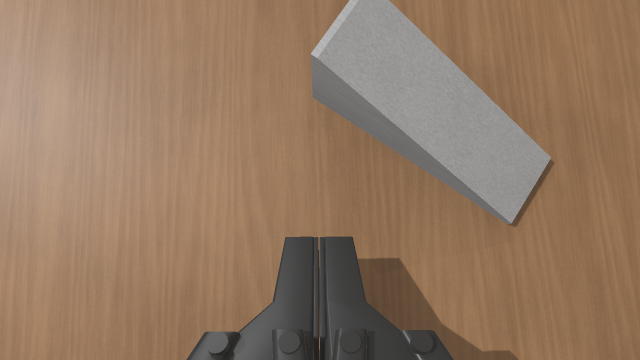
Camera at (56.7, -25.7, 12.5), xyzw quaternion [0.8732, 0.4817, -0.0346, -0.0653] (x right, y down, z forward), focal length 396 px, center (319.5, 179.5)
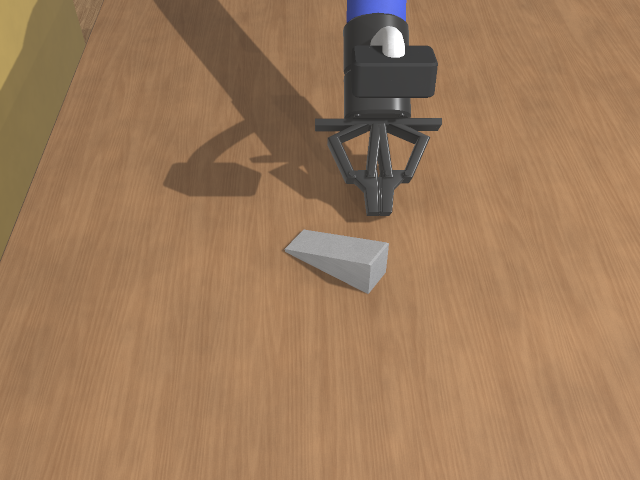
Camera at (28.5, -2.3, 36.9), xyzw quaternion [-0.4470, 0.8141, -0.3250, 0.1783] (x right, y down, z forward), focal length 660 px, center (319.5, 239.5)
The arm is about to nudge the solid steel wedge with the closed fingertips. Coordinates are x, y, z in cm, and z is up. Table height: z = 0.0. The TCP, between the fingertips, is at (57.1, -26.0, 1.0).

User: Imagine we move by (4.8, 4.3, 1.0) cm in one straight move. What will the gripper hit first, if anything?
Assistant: Nothing
